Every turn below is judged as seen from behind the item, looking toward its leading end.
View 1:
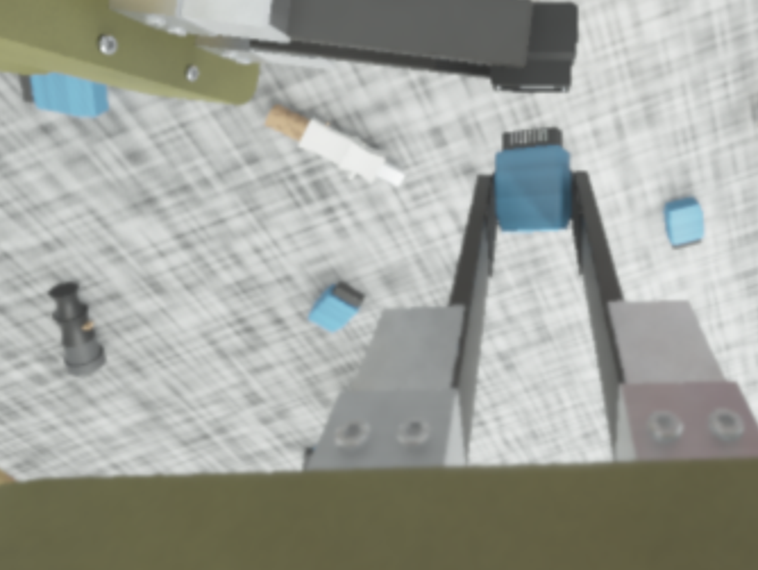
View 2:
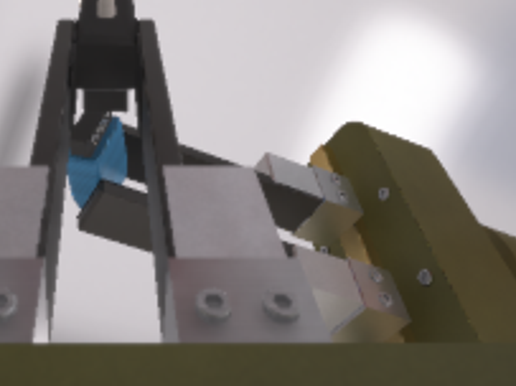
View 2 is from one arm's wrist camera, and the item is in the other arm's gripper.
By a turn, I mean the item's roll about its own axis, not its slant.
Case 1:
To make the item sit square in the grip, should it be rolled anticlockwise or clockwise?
Clockwise

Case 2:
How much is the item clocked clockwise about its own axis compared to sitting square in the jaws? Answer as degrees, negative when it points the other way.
-21

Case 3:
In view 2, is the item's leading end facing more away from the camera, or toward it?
Toward
